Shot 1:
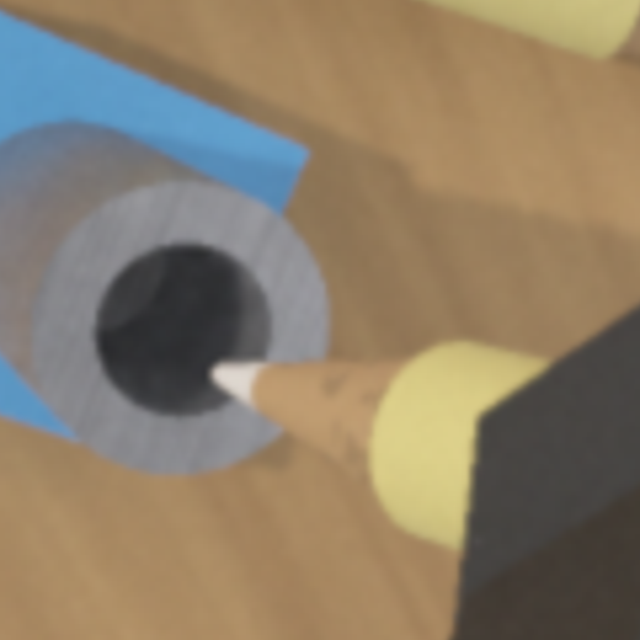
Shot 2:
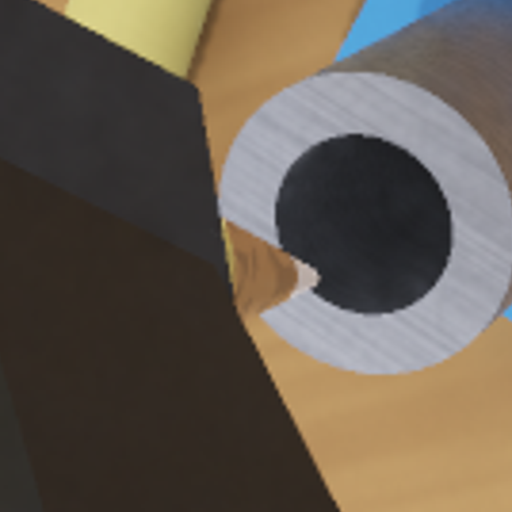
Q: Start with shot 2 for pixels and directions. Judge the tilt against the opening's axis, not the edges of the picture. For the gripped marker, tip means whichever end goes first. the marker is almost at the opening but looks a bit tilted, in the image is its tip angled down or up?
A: its tip is angled down.
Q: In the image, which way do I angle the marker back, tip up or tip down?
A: Tip up
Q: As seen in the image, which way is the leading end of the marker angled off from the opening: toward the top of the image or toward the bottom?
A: bottom
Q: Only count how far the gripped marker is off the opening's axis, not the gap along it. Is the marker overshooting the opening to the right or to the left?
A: right
